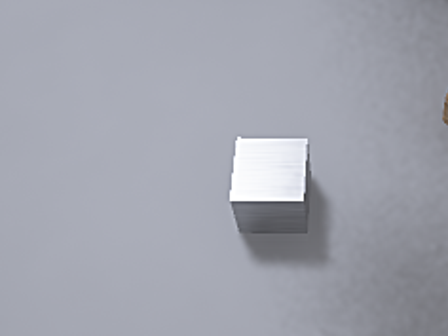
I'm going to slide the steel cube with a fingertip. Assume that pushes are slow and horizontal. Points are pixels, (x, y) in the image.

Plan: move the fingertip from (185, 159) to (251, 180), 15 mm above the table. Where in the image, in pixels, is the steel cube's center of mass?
(272, 186)

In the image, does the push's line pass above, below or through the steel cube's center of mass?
Through it

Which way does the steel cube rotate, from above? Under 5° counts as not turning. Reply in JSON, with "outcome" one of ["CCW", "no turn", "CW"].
{"outcome": "no turn"}
